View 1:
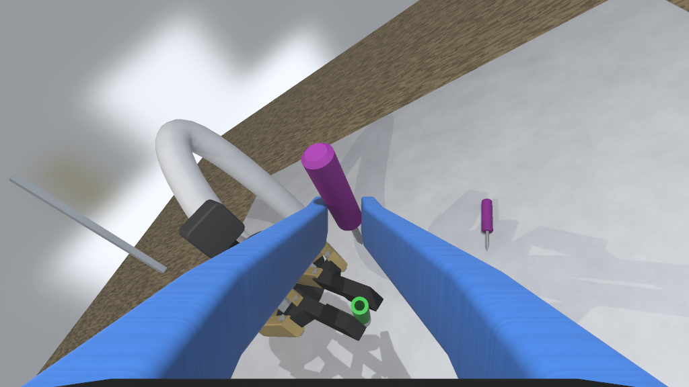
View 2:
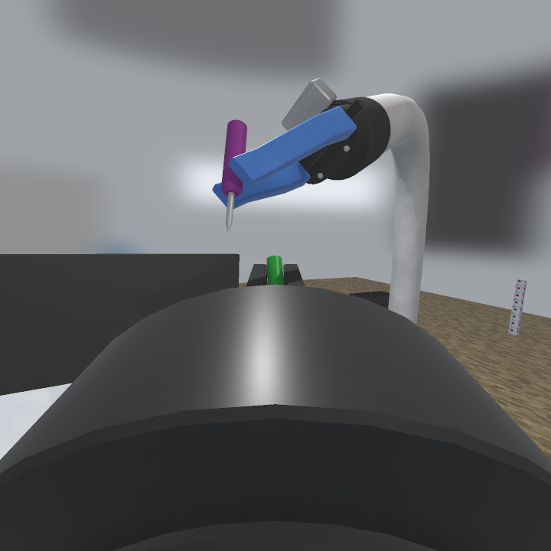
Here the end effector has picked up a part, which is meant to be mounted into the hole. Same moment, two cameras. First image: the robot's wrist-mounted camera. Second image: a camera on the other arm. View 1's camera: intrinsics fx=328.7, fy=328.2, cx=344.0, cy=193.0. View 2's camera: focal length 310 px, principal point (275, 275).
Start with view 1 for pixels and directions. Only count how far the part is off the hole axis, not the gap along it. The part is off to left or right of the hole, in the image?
Right
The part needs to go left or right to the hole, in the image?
Left
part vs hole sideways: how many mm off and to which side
7 mm, right
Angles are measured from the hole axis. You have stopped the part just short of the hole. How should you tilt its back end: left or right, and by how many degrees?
Right, 9°
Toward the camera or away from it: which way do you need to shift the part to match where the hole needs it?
Toward
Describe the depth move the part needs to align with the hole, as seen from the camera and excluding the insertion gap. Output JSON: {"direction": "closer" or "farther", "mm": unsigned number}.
{"direction": "closer", "mm": 28}
